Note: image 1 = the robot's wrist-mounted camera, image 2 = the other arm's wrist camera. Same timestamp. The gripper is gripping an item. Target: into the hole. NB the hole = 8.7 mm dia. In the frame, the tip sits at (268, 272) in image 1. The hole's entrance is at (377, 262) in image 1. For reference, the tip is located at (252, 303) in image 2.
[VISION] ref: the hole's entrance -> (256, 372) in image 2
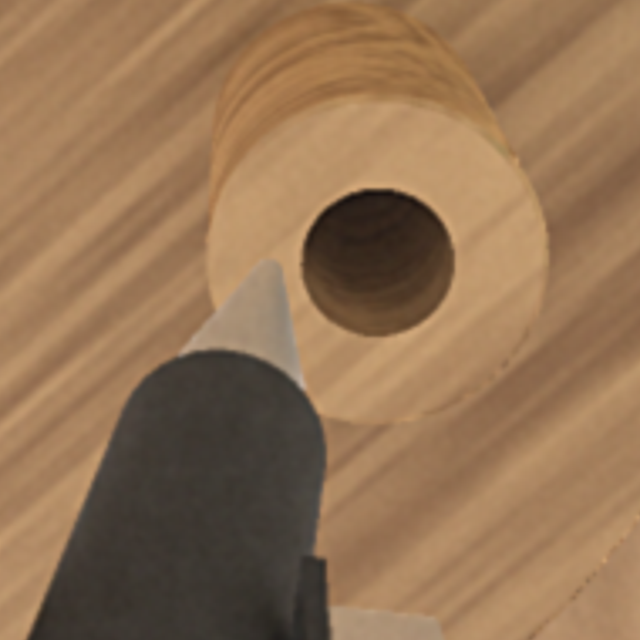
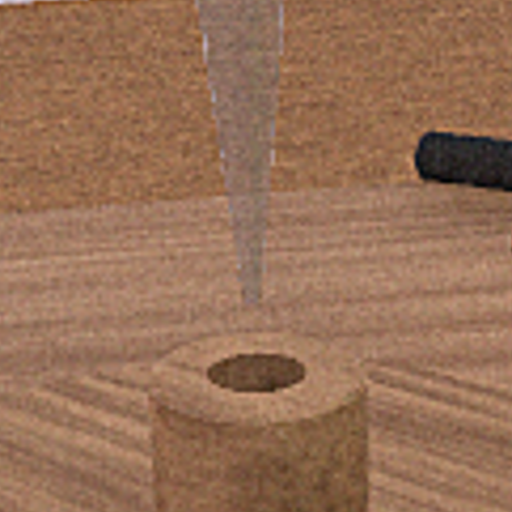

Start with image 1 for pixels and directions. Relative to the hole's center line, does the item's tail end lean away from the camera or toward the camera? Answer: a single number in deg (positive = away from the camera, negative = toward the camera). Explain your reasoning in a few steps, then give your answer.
Tip at (268, 272)
30 mm back along its center line: (219, 454)
If it were straight, that would be at (279, 462)
The difference has a component of 15.3 px toward the camera
At about 22.62 px/mm, that's 15.3 / 22.62 = 0.7 mm
Its tail end leans asin(0.7 / 30) = 1° that way, so its tip points away from the camera
Answer: -1
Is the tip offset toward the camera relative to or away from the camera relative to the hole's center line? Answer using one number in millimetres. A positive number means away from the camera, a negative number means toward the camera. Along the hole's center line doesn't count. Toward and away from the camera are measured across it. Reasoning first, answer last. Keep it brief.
Image 1: tip at (268, 272), hole at (377, 262)
Image 2: tip at (252, 303), hole at (256, 372)
Let g be the gap along the axis, d the offset away from image 1's camera, and s the offset to the right in image 1
s ≈ -6.1 mm
In image 1 it looks -0.8 mm out along the axis: 0.27 g + 0.96 d + 0.08 s = -0.8
In image 2 it looks 6.2 mm out along the axis: 0.92 g - 0.1 d - 0.39 s = 6.2
Solving: g = 4.0 mm, d = -1.4 mm
Answer: -1.4
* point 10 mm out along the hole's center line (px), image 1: (389, 313)
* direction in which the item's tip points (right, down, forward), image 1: [0.12, -0.17, 0.98]
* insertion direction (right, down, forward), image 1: [0.04, -0.18, 0.98]
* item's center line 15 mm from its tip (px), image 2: (246, 138)
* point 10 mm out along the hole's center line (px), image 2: (252, 264)
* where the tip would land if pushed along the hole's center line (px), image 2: (253, 345)
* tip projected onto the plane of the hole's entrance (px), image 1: (267, 253)
